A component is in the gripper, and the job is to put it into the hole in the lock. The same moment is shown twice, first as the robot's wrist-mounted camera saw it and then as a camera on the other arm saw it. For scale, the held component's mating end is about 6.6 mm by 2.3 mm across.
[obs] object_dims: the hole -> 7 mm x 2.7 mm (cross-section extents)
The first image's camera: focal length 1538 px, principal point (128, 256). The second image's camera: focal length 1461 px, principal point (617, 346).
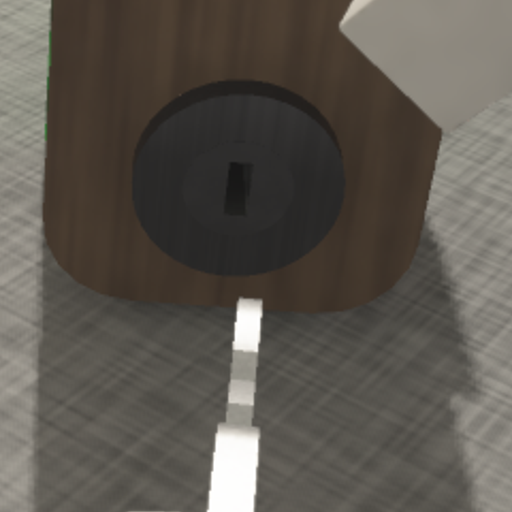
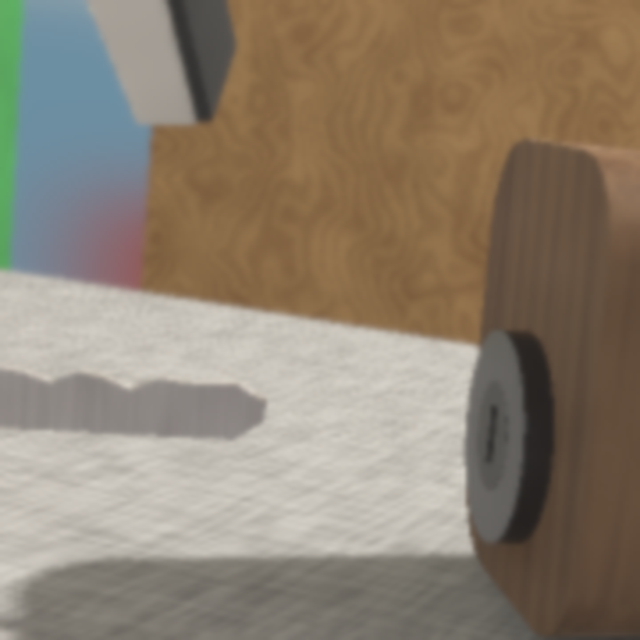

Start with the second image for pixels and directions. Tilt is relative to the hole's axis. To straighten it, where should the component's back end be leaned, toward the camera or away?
It should be leaned toward the camera.
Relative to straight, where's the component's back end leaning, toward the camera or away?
It's leaning away from the camera.
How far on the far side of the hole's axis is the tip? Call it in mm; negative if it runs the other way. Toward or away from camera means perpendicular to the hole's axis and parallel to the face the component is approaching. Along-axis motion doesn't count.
-0.5
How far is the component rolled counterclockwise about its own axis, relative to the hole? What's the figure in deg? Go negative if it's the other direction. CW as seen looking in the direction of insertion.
2
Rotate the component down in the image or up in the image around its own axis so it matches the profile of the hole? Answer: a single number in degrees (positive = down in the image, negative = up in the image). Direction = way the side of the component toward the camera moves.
2
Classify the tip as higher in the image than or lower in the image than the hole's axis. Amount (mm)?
Higher, 2.0 mm
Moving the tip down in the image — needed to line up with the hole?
Yes
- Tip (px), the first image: (249, 307)
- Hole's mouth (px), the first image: (238, 189)
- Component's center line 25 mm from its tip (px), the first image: (233, 476)
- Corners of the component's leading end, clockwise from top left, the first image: (238, 297), (261, 300), (260, 316), (237, 313)
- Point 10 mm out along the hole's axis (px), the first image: (241, 237)
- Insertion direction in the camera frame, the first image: [0.02, -0.56, 0.83]
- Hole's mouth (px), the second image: (492, 435)
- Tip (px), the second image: (265, 409)
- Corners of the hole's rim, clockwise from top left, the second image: (492, 403), (498, 408), (492, 468), (486, 462)
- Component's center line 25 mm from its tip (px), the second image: (16, 395)
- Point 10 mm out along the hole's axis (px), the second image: (405, 432)
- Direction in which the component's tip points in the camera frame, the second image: [0.96, 0.07, 0.26]
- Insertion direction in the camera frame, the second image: [0.93, 0.05, 0.35]
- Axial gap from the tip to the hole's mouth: 25.5 mm
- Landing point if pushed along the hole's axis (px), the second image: (493, 418)
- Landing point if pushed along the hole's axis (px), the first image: (240, 173)
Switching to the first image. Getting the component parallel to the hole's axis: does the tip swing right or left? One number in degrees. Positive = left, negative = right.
6
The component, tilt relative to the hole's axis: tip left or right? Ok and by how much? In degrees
Right, 6 degrees
